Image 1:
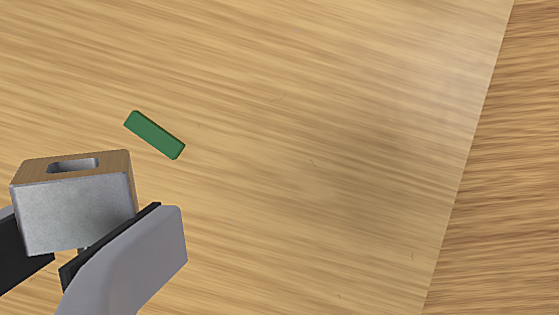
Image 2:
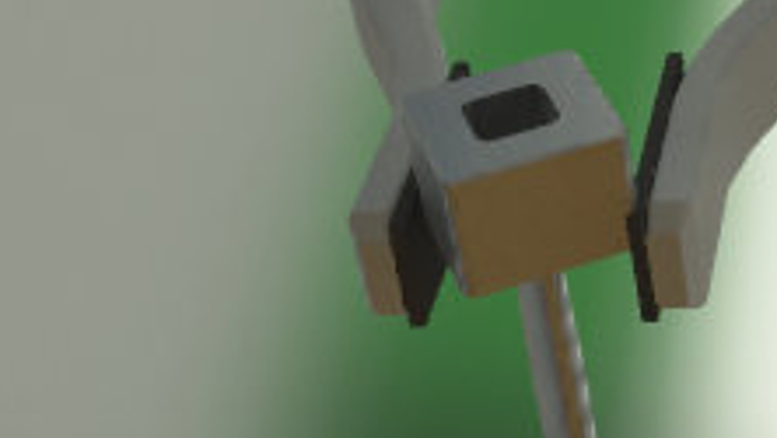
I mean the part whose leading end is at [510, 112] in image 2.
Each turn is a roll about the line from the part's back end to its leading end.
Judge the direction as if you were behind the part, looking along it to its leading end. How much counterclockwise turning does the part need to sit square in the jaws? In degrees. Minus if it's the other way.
27
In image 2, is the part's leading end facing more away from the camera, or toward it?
toward
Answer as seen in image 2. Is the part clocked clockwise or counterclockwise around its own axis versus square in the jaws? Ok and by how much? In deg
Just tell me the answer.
counterclockwise, 27 deg
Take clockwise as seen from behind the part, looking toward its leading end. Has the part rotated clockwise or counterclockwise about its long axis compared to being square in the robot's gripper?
clockwise
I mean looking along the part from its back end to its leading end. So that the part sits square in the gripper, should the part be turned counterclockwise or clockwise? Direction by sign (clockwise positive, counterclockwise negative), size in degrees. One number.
-27
